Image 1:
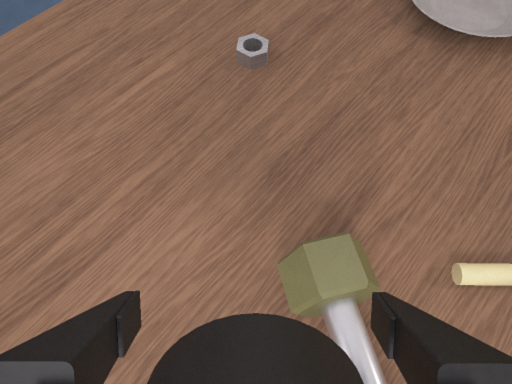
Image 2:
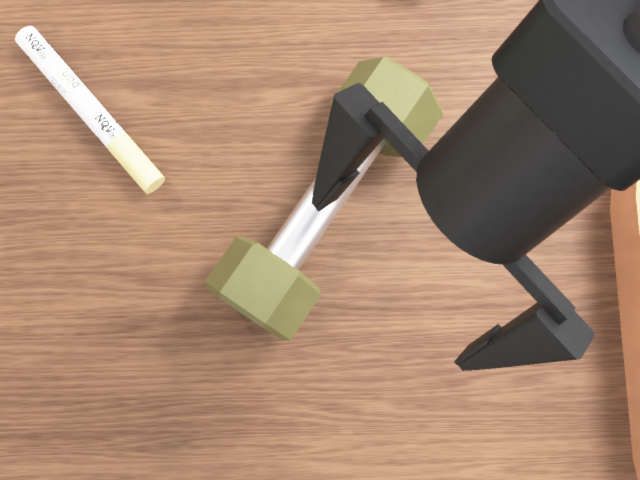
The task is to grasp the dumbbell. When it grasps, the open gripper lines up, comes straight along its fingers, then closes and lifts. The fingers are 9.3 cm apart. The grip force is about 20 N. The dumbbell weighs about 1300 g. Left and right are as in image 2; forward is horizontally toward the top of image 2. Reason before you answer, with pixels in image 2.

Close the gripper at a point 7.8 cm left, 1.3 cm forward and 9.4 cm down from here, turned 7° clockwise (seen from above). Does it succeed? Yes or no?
Open fingertips: (206, 209) and (292, 336)
Their height above the table: 4.2 cm
Way in: clear.
The fingers overlap it by 2.5 cm from their tips.
They meet a corner or a slope.
That's too steep for friction to hold.
Answer: No
